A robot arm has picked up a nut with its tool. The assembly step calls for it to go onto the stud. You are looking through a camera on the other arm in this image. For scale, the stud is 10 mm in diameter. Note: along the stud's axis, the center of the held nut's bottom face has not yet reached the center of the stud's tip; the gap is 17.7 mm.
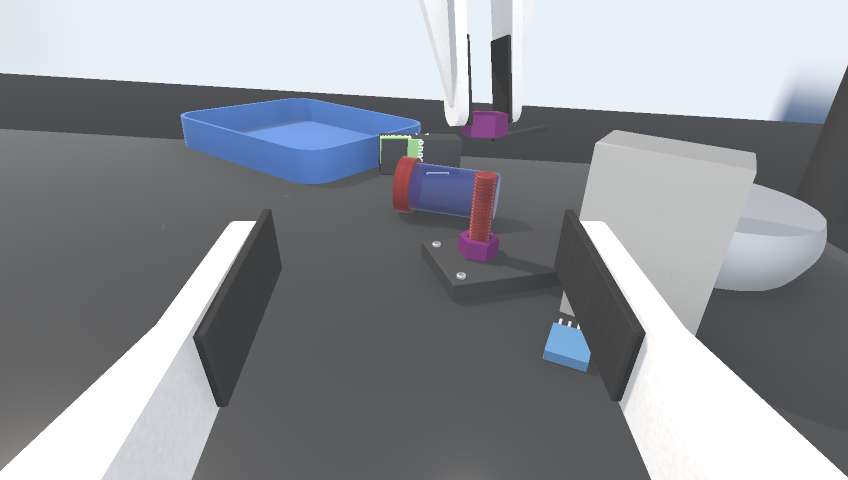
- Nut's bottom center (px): (484, 134)
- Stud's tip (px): (486, 174)
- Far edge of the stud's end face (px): (486, 171)
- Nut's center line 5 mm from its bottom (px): (484, 122)
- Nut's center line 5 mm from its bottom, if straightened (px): (485, 122)
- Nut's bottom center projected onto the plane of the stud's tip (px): (479, 176)
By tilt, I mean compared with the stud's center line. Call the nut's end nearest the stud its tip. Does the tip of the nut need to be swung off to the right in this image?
No.
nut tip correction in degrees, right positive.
-4
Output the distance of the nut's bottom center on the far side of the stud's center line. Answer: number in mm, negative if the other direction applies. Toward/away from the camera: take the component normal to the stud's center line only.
-3
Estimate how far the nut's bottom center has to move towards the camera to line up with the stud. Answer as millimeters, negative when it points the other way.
-3
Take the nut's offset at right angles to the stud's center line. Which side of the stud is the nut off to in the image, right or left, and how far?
Left, 3 mm
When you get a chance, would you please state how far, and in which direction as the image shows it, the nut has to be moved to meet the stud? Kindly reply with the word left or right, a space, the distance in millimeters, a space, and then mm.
right 3 mm
